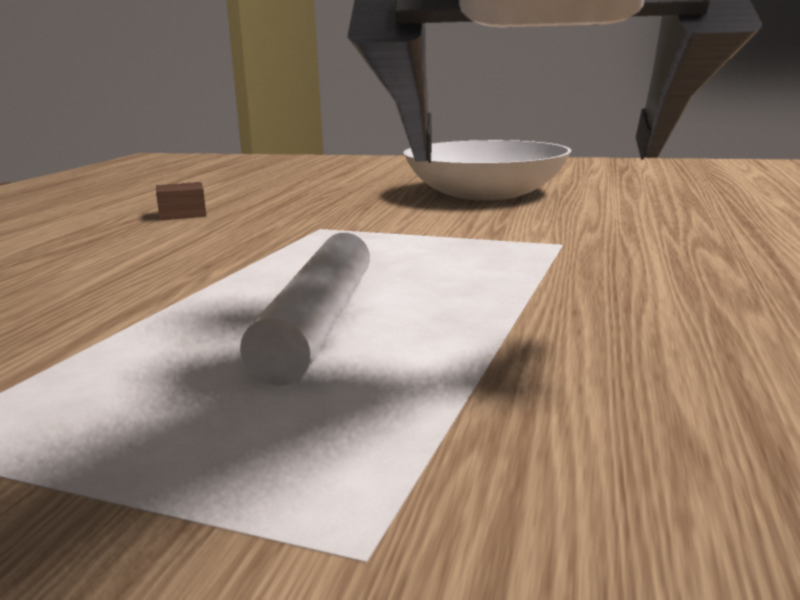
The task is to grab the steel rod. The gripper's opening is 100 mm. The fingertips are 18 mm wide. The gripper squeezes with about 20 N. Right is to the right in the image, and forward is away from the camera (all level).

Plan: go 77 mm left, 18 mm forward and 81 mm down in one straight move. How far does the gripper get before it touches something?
About 84 mm
